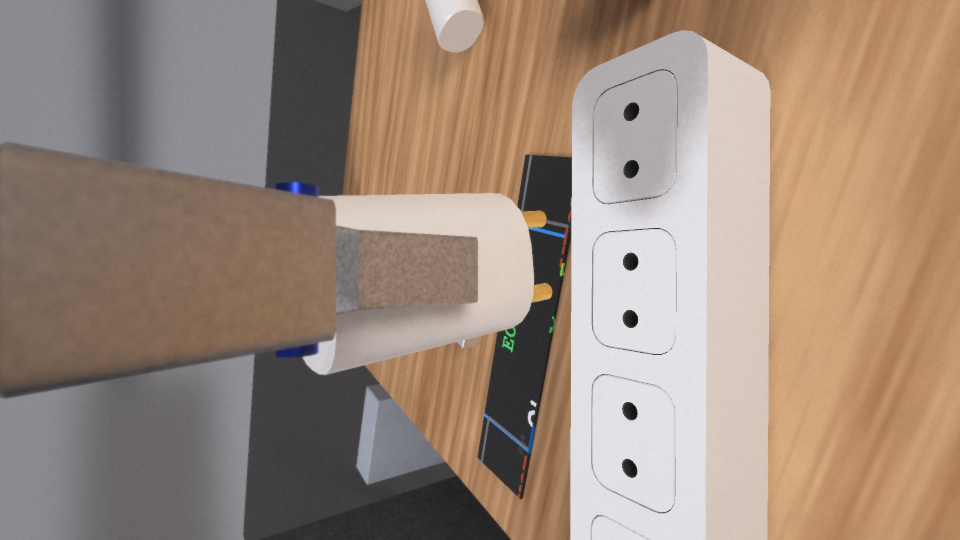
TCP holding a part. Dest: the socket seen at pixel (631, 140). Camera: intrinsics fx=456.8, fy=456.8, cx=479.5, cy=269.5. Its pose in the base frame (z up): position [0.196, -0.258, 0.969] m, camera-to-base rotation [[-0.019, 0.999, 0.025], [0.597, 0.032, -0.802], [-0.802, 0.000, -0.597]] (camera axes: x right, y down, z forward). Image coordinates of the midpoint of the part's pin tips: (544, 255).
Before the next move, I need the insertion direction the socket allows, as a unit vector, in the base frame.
[0.00, 0.00, -1.00]
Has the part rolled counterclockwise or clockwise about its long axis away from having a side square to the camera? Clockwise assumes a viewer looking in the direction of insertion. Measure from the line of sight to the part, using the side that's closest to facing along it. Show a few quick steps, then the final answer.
Across its tip, its midline runs from (541, 211) to (548, 298)
Square to the camera, that would run from (539, 211) to (550, 298)
So it's rolled about 4° clockwise
Final answer: Clockwise
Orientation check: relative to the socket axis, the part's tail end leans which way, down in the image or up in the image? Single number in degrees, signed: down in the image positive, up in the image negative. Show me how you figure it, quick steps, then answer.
Tip at (544, 255)
20 mm back along its center line: (484, 263)
If it were straight, that would be at (484, 253)
The difference has a component of 9.1 px down in the image
At about 4.16 px/mm, that's 9.1 / 4.16 = 2.2 mm
Its tail end leans asin(2.2 / 20) = 6° that way, so its tip points up in the image
Final answer: +6
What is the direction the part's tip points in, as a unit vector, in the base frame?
[-0.11, 0.00, -0.99]
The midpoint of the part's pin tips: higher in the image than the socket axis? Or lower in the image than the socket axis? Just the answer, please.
Lower
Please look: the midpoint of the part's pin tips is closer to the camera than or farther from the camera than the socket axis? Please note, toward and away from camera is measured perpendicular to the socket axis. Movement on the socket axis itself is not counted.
Closer
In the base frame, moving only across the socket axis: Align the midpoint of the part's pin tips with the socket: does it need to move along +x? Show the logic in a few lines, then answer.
Move down in the image ≈ -36.4 mm, along [0.97, -0.22, 0.00]
Move farther from the camera ≈ 15.1 mm, along [-0.22, -0.97, 0.00]
x: -36.4 × 0.97 + 15.1 × -0.22 = -38.6 mm
Final answer: No
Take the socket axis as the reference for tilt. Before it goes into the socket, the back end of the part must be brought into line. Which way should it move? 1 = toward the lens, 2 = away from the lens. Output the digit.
2
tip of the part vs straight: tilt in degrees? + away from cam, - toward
+2°
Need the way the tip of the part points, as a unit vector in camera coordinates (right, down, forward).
[0.80, -0.11, 0.59]
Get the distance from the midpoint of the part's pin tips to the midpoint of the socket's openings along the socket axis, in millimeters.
45.2
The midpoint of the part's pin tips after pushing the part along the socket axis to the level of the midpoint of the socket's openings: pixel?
(645, 257)
